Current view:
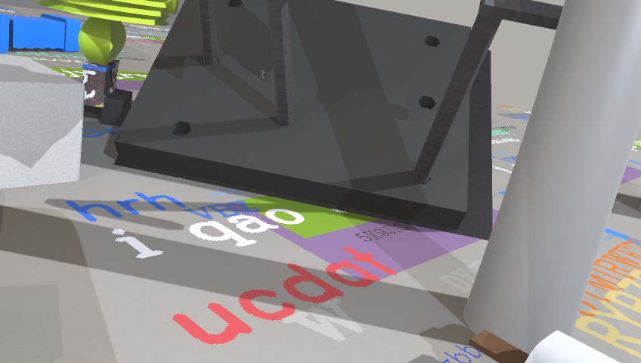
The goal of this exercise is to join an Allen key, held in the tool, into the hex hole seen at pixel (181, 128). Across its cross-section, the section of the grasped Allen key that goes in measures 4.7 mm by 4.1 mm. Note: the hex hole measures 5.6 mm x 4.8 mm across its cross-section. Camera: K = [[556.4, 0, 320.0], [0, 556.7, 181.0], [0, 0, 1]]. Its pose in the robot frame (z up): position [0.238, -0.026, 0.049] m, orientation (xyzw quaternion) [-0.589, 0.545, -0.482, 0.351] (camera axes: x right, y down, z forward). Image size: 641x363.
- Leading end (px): (286, 119)
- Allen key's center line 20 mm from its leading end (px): (282, 63)
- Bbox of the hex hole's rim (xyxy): [171, 120, 191, 136]
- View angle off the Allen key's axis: 43°
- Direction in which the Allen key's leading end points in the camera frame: [0.00, 0.60, 0.80]

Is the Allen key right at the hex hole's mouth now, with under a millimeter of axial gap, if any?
Yes
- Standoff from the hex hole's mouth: 0.9 mm
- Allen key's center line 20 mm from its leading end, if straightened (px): (290, 65)
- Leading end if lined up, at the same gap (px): (181, 126)
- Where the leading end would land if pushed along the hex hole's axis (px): (285, 122)

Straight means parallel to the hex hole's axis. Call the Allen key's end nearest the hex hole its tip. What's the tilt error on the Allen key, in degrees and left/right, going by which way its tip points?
6° right

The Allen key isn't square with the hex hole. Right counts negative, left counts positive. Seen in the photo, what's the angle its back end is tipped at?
6°

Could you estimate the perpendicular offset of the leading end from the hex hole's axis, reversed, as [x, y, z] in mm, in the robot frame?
[-3.8, 27.1, -5.7]

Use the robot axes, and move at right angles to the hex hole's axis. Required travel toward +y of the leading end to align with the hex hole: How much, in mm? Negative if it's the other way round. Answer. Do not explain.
27.1

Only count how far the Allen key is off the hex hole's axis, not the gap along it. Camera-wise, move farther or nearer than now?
Nearer

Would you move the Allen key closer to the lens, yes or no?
Yes

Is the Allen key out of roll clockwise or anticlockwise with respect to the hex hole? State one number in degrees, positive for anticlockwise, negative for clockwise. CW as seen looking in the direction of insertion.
0

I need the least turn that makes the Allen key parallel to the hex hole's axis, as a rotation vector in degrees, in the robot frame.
[5, -1, 4]

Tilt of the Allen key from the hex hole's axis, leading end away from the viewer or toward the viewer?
Toward

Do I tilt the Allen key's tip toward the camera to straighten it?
No.
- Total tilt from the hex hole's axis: 6°
